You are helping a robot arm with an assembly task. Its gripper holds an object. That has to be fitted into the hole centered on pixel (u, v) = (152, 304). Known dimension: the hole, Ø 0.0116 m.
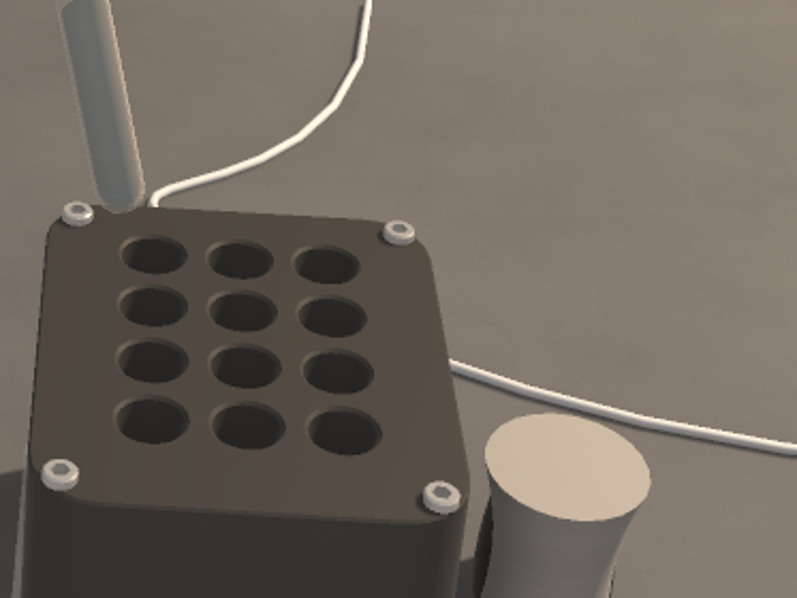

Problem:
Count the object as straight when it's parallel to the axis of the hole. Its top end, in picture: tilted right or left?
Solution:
left

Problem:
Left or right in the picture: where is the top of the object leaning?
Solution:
Left

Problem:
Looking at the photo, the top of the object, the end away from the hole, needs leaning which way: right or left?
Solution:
right

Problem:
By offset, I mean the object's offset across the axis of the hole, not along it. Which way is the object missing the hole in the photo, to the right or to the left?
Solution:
It's missing it to the left.

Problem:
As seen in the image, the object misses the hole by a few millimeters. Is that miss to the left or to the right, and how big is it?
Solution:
To the left, 6.2 mm

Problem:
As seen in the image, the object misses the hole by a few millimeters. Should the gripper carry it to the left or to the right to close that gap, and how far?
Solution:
To the right, 6.2 mm

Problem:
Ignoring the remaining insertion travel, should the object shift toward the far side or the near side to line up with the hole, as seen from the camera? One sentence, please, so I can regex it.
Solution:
It should shift toward the far side.

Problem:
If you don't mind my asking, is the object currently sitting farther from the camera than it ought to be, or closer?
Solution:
closer

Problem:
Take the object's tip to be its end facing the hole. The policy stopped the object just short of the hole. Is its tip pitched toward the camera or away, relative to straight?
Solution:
Its tip is pitched away from the camera.

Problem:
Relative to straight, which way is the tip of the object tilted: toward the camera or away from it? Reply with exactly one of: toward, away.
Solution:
away

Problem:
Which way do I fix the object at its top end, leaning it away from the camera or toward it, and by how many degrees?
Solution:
Away from the camera, 3°
